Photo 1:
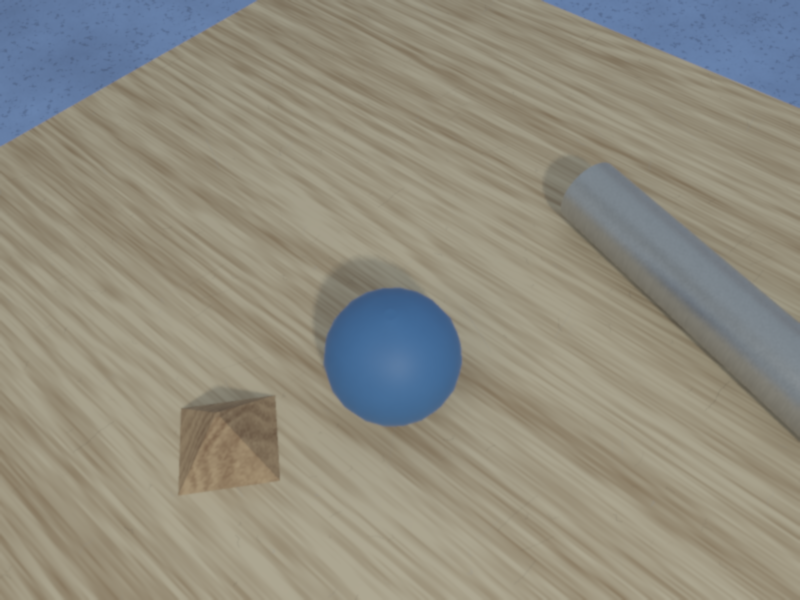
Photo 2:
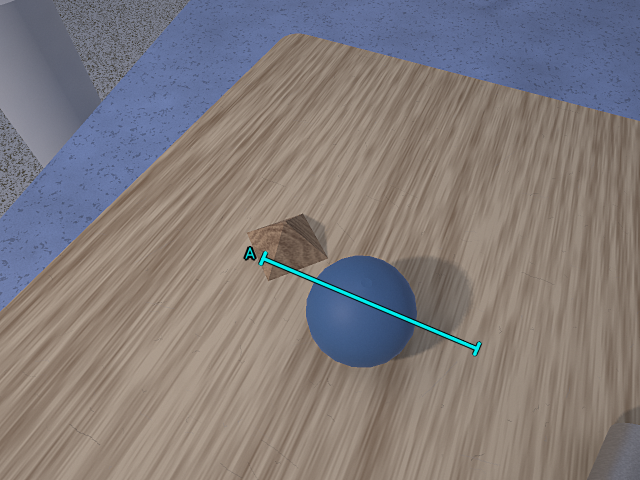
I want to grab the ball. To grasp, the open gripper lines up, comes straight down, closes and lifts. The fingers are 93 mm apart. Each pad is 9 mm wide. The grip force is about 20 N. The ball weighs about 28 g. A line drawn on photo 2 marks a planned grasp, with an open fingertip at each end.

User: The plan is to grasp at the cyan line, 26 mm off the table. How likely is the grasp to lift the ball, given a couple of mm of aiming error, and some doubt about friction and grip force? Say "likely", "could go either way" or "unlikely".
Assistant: likely
